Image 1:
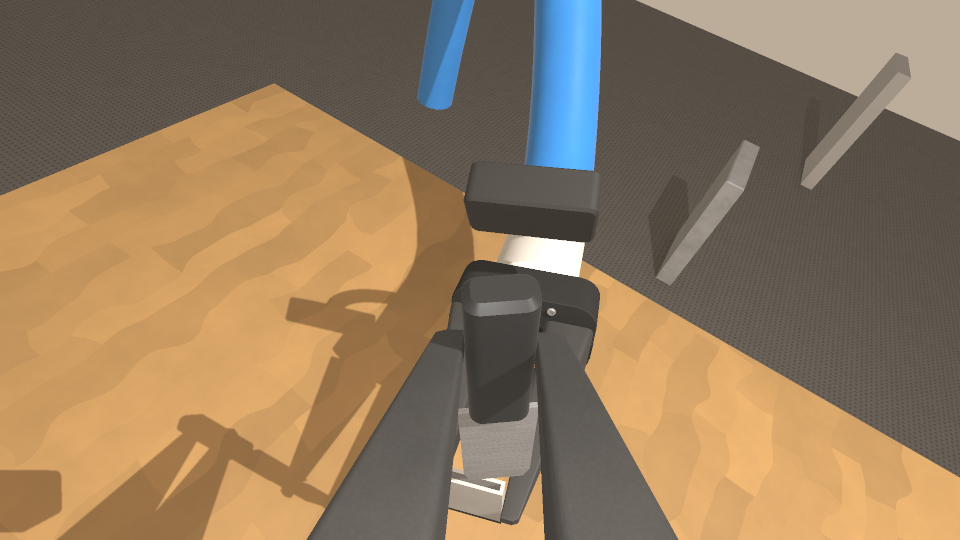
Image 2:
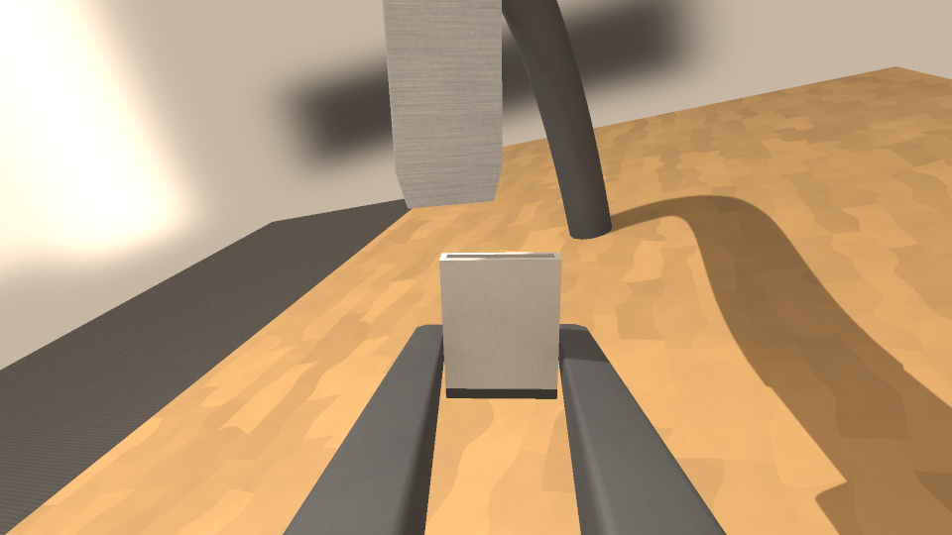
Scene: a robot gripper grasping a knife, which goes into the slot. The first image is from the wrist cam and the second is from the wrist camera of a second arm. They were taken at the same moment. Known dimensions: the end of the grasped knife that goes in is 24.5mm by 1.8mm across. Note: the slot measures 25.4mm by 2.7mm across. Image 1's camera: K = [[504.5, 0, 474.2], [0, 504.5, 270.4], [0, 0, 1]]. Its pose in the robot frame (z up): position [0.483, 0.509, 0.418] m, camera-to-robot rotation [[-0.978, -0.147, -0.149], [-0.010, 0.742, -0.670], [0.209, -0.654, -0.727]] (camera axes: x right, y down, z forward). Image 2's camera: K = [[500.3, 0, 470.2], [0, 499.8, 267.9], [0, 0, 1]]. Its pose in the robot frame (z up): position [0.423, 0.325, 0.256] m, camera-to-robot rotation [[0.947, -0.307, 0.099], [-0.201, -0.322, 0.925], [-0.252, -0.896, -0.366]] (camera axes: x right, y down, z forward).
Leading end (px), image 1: (496, 476)
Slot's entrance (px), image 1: (469, 479)
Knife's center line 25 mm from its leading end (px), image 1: (497, 450)
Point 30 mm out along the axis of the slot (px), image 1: (467, 449)
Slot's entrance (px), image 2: (500, 256)
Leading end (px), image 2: (451, 204)
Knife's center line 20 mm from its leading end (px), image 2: (447, 114)
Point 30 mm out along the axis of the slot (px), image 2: (499, 124)
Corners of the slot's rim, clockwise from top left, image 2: (447, 254), (553, 253), (554, 257), (446, 258)
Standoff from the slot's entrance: 12.5 mm
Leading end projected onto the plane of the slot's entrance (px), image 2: (453, 255)
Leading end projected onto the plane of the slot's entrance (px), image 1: (496, 488)
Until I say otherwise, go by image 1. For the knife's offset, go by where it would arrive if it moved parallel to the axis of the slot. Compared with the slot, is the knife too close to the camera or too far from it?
Too close
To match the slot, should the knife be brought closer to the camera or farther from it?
Farther
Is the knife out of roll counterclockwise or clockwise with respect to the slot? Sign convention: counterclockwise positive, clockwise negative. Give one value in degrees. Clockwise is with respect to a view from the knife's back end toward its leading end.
20
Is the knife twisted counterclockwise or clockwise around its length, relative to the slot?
Counterclockwise
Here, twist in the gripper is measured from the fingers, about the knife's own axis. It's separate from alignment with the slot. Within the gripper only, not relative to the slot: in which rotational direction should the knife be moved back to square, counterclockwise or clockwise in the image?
Clockwise
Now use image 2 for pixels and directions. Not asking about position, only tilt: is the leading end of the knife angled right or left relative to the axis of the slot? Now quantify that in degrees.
0 degrees
